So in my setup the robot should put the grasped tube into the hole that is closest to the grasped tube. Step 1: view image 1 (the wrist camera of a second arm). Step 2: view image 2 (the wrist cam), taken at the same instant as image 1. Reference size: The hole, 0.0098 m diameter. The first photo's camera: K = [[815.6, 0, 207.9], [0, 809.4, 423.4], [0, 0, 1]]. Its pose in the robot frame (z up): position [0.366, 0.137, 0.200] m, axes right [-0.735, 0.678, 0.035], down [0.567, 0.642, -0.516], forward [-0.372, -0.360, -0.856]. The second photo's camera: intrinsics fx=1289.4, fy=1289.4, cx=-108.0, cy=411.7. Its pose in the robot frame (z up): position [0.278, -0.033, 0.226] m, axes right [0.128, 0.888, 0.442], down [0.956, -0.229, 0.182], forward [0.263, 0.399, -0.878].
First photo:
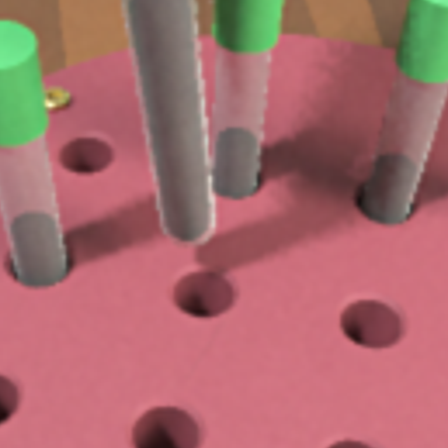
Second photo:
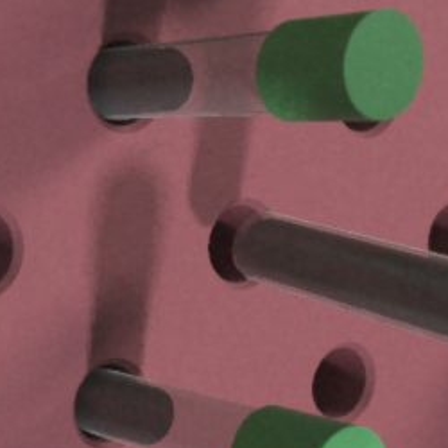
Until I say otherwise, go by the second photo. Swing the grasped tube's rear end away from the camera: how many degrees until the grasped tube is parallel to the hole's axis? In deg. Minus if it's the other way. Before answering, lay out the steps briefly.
Tip at (256, 244)
20 mm back along its center line: (387, 282)
If it were straight, that would be at (389, 257)
The difference has a component of 3.1 px away from the camera
At about 6.91 px/mm, that's 3.1 / 6.91 = 0.4 mm
Its rear end leans asin(0.4 / 20) = 1° that way, so its tip points towards the camera
Answer: -1
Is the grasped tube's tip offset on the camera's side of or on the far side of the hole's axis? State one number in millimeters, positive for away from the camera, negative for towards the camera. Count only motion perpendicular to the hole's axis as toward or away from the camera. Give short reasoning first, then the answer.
The second photo: tip at (256, 244), hole at (243, 244)
The first photo: tip at (189, 228), hole at (203, 290)
Let g be the gap along the axis, d the offset away from the second photo's camera, and s the offset downward in the second photo
s ≈ -0.2 mm
In the second photo it looks 1.5 mm out along the axis: 0.66 g + 0.75 d = 1.5
In the first photo it looks 9.3 mm out along the axis: 0.65 g - 0.66 d - 0.38 s = 9.3
Solving: g = 8.6 mm, d = -5.5 mm
Answer: -5.5
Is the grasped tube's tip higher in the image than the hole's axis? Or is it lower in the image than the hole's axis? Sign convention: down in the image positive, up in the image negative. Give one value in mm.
-0.2
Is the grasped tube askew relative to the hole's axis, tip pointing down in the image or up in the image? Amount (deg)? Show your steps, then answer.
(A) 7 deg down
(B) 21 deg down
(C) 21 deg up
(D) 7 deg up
Tip at (256, 244)
20 mm back along its center line: (387, 282)
If it were straight, that would be at (389, 257)
The difference has a component of 24.7 px down in the image
At about 9.7 px/mm, that's 24.7 / 9.7 = 2.5 mm
Its rear end leans asin(2.5 / 20) = 7° that way, so its tip points up in the image
Answer: D
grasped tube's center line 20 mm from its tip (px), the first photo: (175, 128)
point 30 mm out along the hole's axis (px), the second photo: (437, 264)
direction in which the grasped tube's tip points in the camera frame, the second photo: [-0.45, -0.31, 0.84]
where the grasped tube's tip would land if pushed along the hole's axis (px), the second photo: (209, 239)
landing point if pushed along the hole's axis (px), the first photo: (188, 266)
